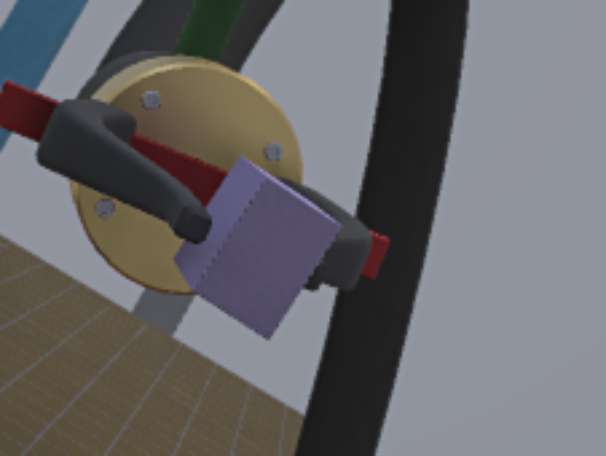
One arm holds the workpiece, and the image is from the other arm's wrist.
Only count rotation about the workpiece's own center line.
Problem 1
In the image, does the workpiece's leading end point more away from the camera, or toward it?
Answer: Toward

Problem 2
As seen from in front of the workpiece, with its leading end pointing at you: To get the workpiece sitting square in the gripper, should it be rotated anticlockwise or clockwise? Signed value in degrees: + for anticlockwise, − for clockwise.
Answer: 10.6

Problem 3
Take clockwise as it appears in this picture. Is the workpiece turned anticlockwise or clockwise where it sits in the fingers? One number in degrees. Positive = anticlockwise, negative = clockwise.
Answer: -10.6

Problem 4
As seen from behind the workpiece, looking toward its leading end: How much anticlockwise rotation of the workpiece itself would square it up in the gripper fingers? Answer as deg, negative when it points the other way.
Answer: -10.6
